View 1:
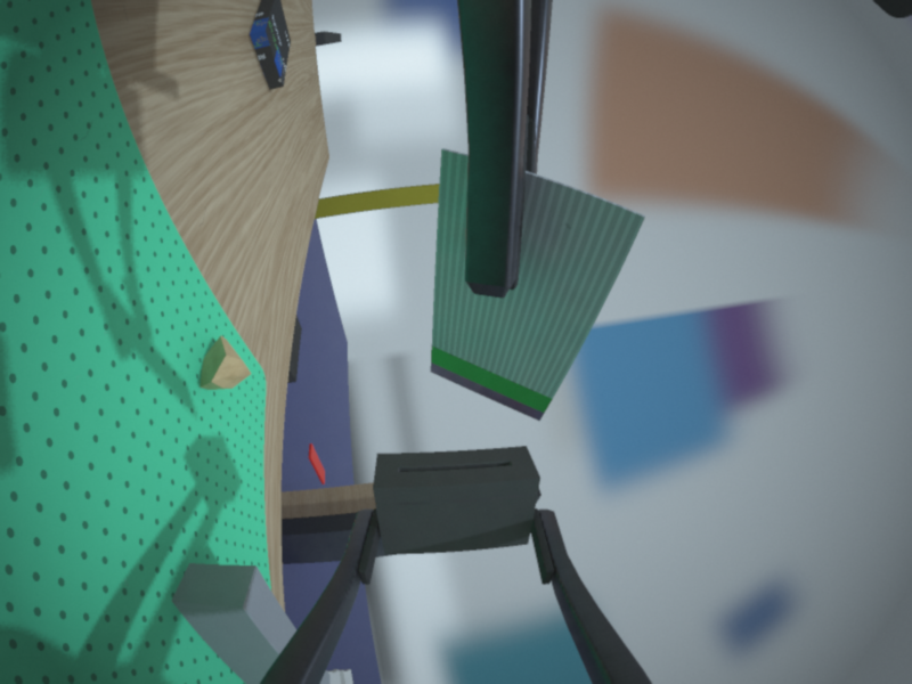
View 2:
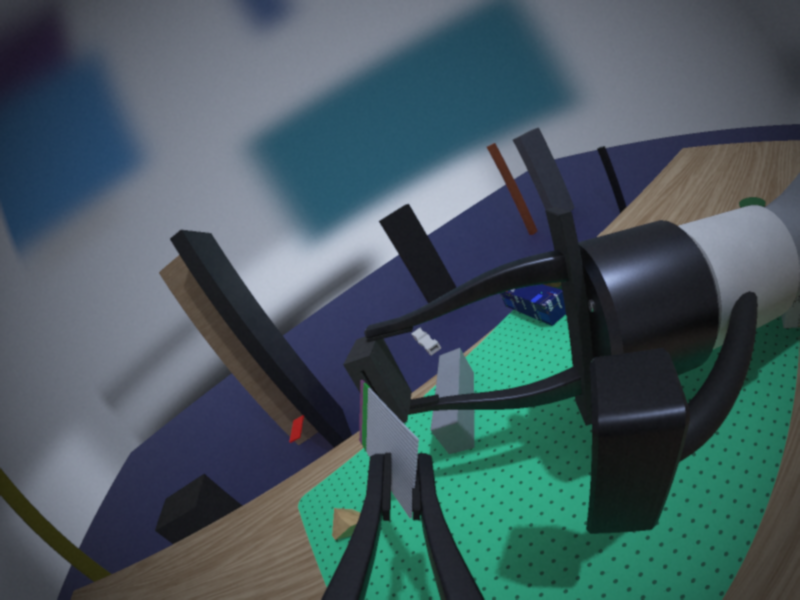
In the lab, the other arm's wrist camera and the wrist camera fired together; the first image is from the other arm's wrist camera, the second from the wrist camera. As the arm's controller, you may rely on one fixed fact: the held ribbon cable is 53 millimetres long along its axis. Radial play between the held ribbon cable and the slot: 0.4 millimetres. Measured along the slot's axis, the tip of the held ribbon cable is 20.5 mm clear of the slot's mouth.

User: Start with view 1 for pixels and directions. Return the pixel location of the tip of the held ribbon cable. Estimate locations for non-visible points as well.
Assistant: [484, 395]
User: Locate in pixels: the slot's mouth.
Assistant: [455, 466]
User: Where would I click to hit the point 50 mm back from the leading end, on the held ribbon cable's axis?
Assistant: [535, 197]
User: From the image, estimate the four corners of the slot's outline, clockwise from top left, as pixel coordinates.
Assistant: [399, 467], [509, 461], [510, 464], [399, 471]
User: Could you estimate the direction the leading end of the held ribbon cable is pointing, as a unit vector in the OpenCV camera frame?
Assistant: [-0.07, 0.61, 0.79]
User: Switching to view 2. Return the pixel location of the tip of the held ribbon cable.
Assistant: [360, 411]
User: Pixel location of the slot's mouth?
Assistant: [376, 395]
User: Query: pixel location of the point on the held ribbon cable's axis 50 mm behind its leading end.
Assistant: [409, 476]
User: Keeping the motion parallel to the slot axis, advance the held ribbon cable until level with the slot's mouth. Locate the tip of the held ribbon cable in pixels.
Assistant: [370, 384]
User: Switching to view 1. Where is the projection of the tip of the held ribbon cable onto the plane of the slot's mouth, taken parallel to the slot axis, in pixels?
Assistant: [481, 465]
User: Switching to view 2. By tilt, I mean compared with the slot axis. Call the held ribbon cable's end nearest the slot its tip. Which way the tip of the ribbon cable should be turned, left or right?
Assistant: It should be turned to the right.
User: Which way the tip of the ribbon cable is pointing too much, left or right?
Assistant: It points too much to the left.
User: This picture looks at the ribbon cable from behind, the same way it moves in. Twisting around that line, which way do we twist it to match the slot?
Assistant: Counterclockwise.
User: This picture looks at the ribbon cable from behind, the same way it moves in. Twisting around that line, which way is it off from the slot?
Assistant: Clockwise.
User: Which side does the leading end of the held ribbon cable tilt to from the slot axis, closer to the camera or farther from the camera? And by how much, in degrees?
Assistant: farther, 23.6°
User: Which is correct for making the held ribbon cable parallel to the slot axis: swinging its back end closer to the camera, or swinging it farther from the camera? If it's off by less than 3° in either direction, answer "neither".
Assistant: farther
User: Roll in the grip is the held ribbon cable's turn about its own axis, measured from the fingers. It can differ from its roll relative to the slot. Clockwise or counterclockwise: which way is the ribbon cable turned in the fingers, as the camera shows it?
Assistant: clockwise
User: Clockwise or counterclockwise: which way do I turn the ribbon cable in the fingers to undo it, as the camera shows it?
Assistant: counterclockwise
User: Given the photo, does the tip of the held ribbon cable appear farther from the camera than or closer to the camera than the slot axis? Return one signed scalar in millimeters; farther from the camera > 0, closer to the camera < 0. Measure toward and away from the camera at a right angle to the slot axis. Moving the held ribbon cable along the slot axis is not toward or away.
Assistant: -5.1
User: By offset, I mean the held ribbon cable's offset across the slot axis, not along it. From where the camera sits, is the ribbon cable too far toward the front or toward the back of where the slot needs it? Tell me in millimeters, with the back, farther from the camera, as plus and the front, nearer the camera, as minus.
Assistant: -5.1 mm
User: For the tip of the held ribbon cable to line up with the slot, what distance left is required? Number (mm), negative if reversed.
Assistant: -4.2
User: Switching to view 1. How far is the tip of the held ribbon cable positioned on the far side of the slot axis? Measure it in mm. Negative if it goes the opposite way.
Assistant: 0.7
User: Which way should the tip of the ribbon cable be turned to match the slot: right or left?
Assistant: Right
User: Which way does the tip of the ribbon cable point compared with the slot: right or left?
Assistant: Left
